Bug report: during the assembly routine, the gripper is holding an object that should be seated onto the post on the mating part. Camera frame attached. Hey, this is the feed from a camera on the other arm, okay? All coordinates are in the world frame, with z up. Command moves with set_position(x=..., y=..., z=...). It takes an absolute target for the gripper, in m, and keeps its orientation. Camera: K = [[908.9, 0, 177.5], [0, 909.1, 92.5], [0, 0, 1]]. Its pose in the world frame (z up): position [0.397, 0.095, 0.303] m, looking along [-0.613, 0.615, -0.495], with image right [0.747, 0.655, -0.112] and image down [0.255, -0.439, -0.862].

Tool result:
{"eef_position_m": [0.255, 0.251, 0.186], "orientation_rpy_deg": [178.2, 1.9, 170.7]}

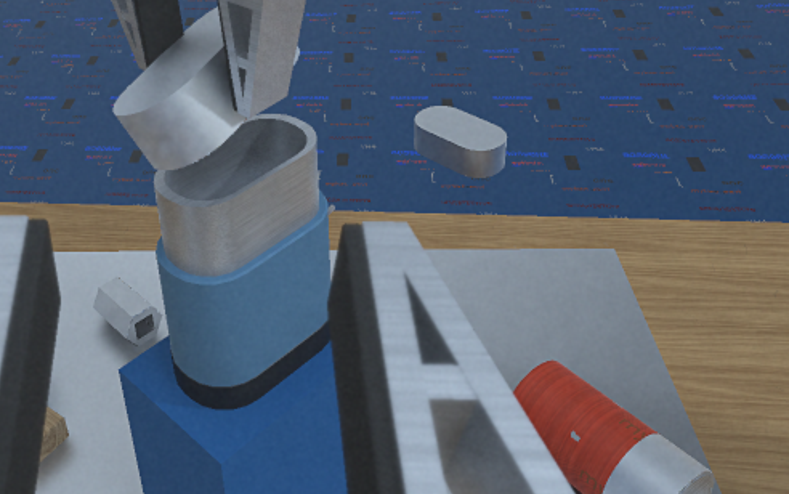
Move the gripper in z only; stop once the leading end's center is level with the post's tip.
set_position(x=0.255, y=0.251, z=0.171)
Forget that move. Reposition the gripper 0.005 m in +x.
set_position(x=0.260, y=0.251, z=0.186)
